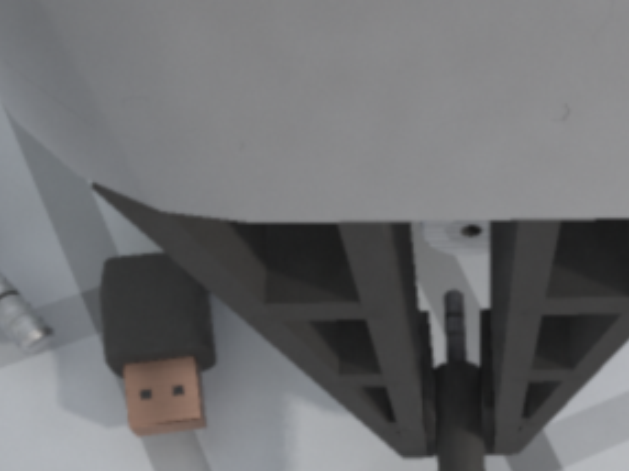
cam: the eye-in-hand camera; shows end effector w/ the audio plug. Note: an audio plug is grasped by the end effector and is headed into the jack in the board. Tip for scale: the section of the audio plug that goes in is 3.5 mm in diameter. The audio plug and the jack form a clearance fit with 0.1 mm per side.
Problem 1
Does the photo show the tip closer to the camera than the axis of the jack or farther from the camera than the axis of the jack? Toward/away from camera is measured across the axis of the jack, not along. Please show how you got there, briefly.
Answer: Tip at (453, 293), jack at (471, 230)
Gap along the axis ≈ 7.9 mm
Pushed straight in, it lands at (450, 251)
Its miss has a component of 19.0 px farther from the camera
Scale that way ≈ 3.27 px/mm
Offset = 19.0 / 3.27 = 5.8 mm
=> Farther
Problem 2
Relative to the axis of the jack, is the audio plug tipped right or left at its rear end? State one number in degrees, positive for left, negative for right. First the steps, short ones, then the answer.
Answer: Tip at (453, 293)
30 mm back along its center line: (461, 462)
If it were straight, that would be at (468, 462)
The difference has a component of 7.1 px left
At about 6.28 px/mm, that's 7.1 / 6.28 = 1.1 mm
Its rear end leans asin(1.1 / 30) = 2° that way, so its tip points right
=> 2
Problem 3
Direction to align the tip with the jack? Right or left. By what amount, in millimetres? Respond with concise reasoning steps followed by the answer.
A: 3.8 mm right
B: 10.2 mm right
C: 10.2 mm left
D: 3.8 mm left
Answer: Tip at (453, 293), jack at (471, 230)
Gap along the axis ≈ 7.9 mm
Pushed straight in, it lands at (450, 251)
Its miss has a component of 23.1 px left
Scale that way ≈ 6.0 px/mm
Offset = 23.1 / 6.0 = 3.8 mm
=> A
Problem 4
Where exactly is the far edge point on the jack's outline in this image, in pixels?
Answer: (471, 236)
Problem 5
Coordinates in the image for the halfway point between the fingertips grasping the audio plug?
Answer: (458, 410)
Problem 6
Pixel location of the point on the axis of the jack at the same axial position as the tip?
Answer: (475, 273)
